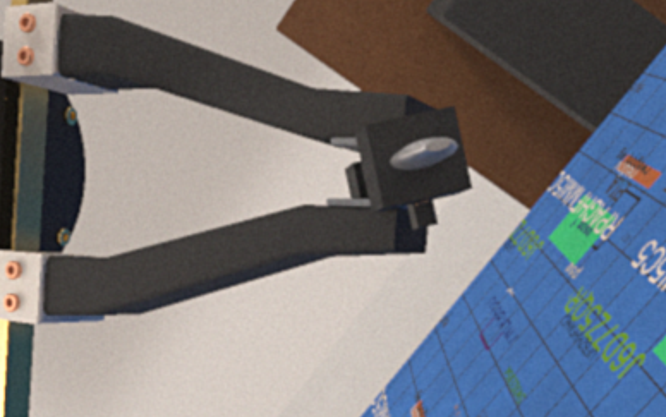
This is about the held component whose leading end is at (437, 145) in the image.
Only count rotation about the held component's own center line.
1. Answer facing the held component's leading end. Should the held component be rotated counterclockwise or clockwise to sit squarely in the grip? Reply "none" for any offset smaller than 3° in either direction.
Clockwise
